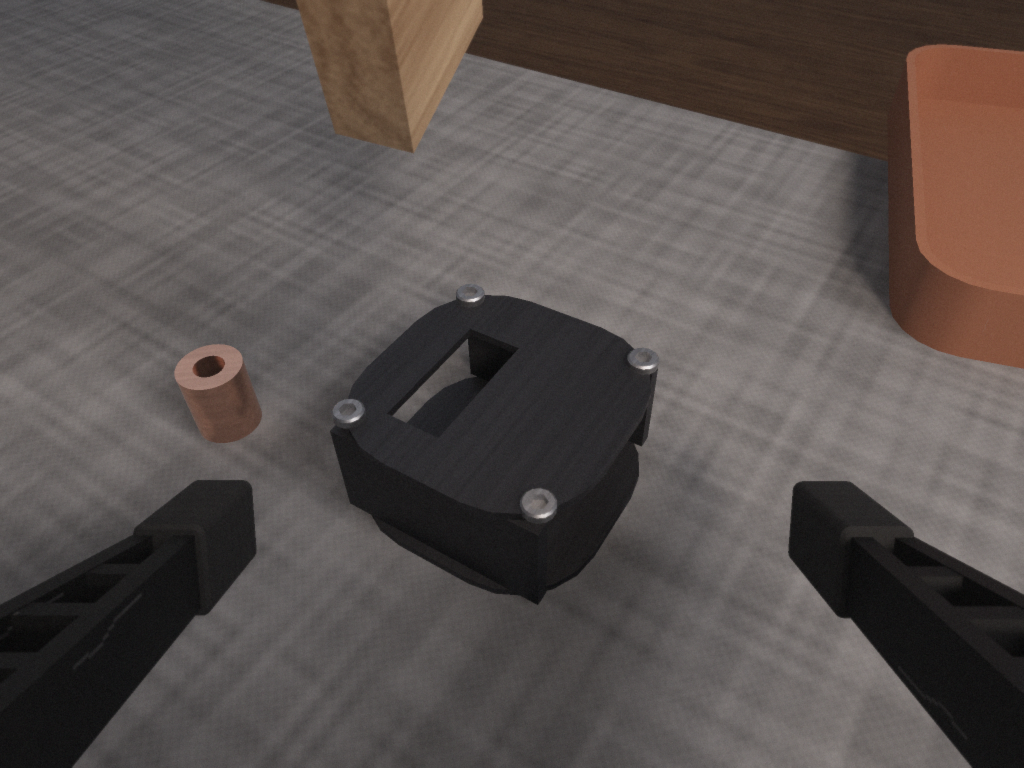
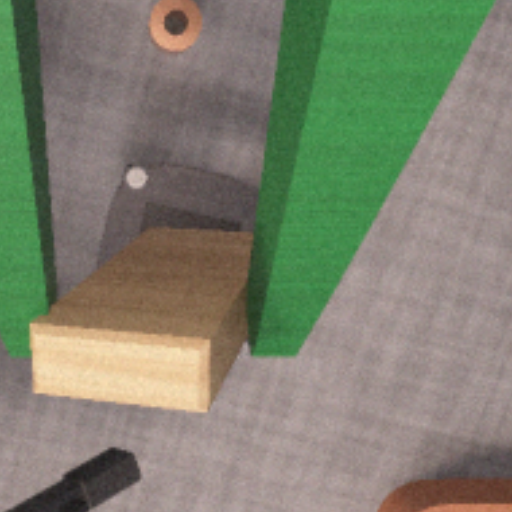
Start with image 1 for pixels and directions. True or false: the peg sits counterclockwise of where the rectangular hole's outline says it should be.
True.

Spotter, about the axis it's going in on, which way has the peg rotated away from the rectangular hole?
Counterclockwise

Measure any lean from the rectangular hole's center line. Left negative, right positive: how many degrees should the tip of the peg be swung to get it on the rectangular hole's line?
-2°

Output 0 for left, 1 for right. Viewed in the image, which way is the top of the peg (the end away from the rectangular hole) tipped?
0

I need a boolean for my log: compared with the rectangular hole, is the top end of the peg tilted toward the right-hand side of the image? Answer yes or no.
no

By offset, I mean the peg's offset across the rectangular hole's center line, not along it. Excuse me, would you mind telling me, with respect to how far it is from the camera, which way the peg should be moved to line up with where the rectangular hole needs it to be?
Nearer the camera

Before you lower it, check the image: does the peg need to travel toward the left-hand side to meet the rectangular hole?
No

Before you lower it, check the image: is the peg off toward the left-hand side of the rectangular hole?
Yes

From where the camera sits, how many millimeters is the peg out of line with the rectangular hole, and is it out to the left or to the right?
1.5 mm, to the left

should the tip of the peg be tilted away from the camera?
no

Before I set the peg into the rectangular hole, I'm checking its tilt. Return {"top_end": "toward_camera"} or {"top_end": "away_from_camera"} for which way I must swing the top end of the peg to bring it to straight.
{"top_end": "away_from_camera"}
